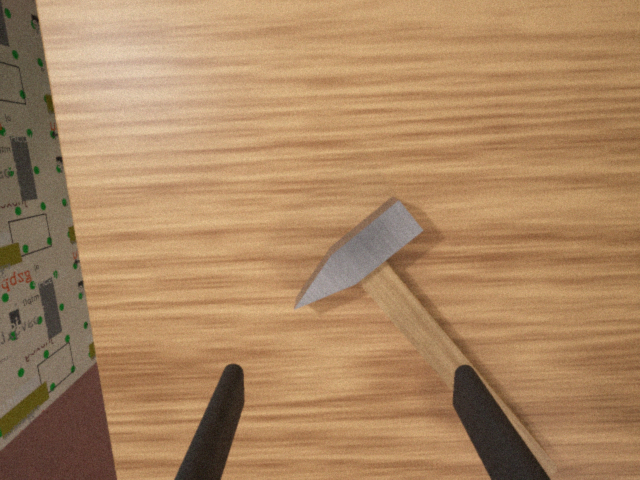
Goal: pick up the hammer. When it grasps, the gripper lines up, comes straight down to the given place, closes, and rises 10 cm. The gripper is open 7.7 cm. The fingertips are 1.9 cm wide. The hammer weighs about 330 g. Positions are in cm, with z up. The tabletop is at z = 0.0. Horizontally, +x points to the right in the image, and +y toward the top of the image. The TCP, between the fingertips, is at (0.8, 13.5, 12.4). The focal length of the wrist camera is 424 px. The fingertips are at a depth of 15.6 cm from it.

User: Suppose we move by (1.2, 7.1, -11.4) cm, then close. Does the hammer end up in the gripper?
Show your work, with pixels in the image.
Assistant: Open fingertips: (293, 175) and (422, 175)
Their height above the table: 1.0 cm
Way in: clear.
Between the pads: nothing. They close 0.4 cm to the side of it.
Answer: No.

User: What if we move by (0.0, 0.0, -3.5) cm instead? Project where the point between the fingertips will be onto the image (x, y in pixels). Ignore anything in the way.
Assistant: (343, 345)

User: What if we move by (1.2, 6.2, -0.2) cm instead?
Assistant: (385, 220)

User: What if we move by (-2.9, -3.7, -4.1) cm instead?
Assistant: (282, 409)

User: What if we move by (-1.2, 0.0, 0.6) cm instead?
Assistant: (316, 396)
